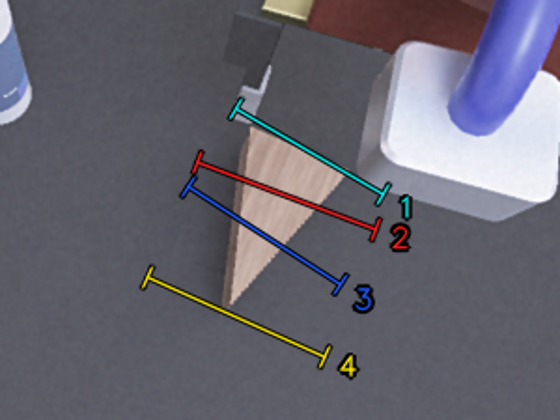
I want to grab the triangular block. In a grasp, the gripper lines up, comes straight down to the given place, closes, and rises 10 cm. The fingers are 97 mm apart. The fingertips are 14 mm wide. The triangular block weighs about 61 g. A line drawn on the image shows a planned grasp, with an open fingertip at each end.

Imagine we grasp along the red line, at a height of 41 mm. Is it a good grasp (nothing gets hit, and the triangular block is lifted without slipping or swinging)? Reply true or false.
false
